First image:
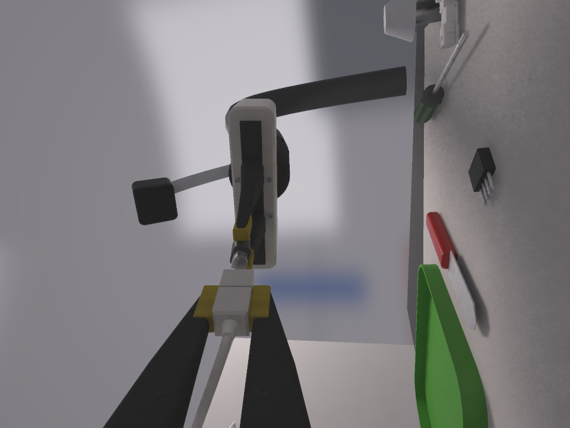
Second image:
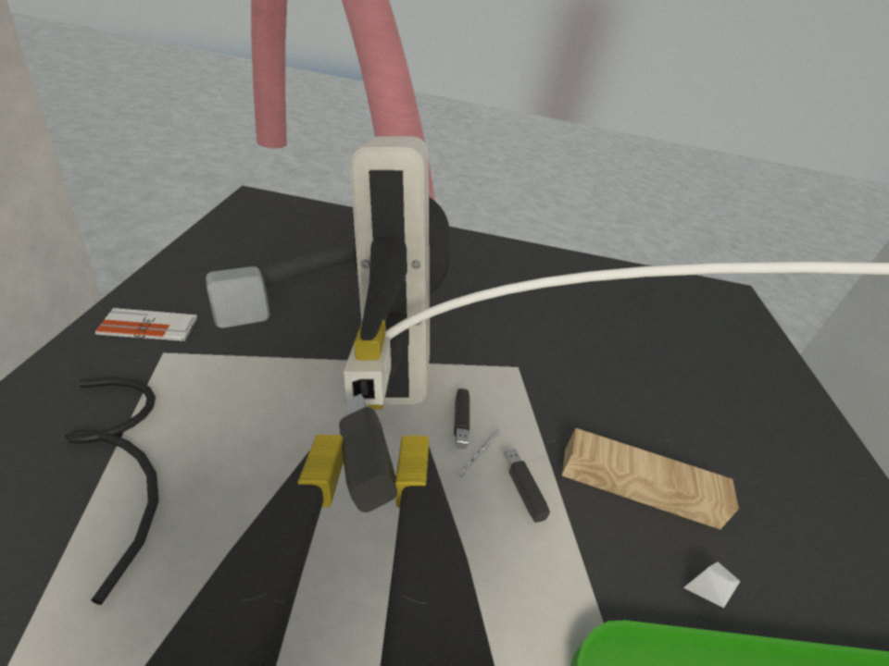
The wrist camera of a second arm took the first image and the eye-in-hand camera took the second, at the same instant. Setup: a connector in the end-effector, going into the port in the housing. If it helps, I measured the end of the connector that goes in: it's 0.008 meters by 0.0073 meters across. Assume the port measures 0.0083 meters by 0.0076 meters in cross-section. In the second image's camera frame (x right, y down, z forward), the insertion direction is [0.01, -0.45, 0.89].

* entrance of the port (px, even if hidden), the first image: [239, 280]
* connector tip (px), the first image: [240, 263]
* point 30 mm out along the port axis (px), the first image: [246, 248]
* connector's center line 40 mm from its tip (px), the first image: [241, 243]
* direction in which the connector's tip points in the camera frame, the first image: [0.12, 0.18, -0.98]
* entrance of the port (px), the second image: [363, 389]
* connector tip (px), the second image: [356, 406]
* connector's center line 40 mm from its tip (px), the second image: [369, 471]
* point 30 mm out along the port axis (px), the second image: [349, 438]
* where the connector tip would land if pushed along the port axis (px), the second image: [362, 385]
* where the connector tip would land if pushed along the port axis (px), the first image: [236, 280]
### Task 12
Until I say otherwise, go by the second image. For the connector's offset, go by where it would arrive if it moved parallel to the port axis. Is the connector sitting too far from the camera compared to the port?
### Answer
No
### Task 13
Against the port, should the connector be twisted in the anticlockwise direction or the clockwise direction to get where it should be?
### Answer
clockwise
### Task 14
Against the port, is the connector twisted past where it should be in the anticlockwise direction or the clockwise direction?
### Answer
anticlockwise
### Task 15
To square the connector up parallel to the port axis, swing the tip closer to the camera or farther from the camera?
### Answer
closer
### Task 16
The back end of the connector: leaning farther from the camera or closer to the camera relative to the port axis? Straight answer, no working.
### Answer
closer
